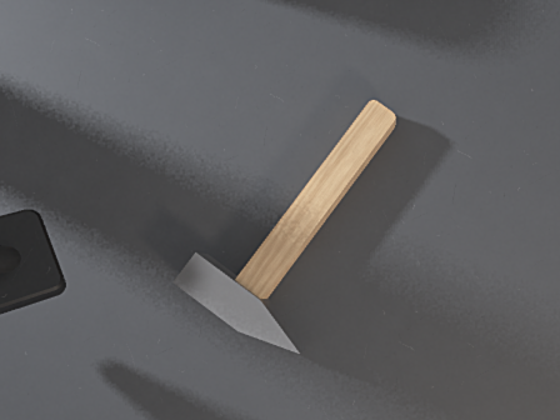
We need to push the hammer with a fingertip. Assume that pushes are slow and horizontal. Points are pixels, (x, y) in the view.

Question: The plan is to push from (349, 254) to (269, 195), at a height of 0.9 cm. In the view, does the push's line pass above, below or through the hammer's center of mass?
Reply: Above it

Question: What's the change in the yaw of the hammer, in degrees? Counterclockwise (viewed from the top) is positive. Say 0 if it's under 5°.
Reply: 35
